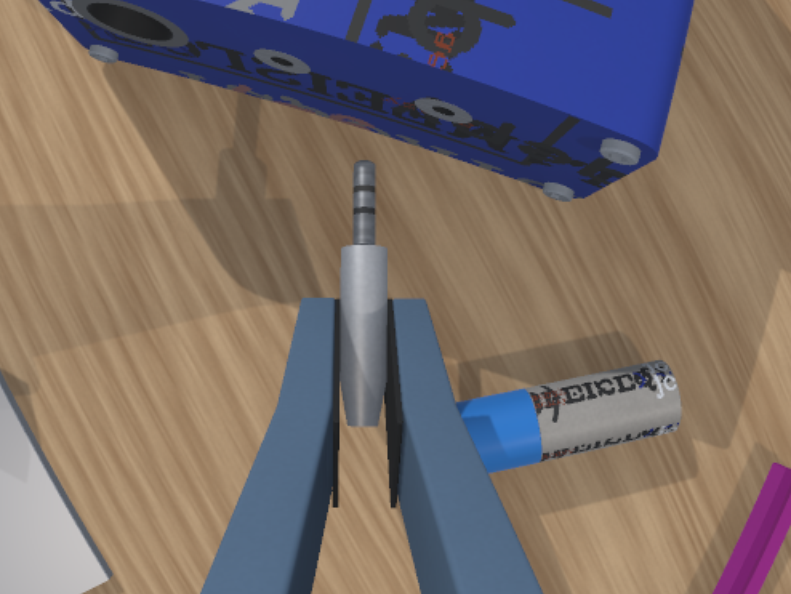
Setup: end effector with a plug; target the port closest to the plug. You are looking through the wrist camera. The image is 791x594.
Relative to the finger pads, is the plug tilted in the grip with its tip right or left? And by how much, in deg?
0 degrees
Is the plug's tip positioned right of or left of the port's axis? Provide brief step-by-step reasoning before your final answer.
Tip at (364, 162), port at (443, 110)
Gap along the axis ≈ 12.1 mm
Pushed straight in, it lands at (387, 93)
Its miss has a component of 58.7 px left
Scale that way ≈ 6.26 px/mm
Offset = 58.7 / 6.26 = 9.4 mm
Final answer: left
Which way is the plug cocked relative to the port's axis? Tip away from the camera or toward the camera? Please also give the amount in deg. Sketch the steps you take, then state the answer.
If it were straight, the plug would be seen about 79° from end-on
It's seen about 74° from end-on
Its tail end leans 79 - 74 = 5° toward the camera, so its tip points away from the camera
Final answer: away, 5 degrees
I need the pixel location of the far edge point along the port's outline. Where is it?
(442, 113)
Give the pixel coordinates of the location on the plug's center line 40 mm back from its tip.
(362, 417)
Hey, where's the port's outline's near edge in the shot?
(444, 107)
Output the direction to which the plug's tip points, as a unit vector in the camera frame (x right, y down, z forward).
[0.01, -1.00, 0.05]
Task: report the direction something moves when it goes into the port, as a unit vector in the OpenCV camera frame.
[0.31, -0.95, -0.04]
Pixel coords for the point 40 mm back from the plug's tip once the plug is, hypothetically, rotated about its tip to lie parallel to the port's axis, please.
(286, 403)
